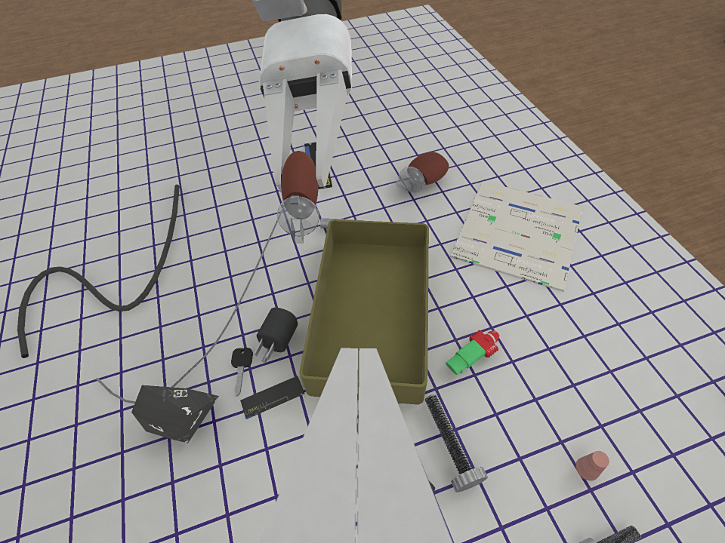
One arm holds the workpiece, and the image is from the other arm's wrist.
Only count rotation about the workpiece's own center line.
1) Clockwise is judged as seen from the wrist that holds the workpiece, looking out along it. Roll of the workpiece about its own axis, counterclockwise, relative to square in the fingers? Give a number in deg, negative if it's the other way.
8
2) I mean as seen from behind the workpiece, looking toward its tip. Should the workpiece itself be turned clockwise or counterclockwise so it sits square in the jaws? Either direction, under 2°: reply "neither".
Clockwise
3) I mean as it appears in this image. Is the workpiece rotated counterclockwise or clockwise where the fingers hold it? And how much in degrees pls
Clockwise, 8°
